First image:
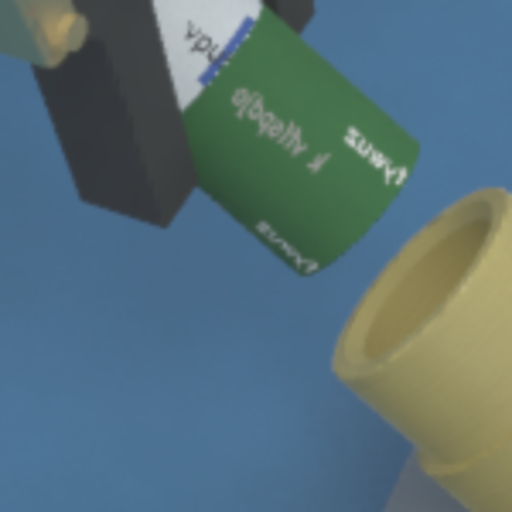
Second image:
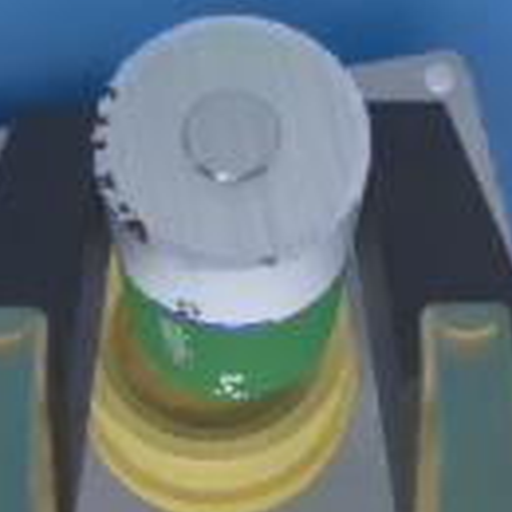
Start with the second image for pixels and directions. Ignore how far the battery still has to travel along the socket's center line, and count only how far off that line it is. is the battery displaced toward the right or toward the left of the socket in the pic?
toward the right
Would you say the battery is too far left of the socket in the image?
No
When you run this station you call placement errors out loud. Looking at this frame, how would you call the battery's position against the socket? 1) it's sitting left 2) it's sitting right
2
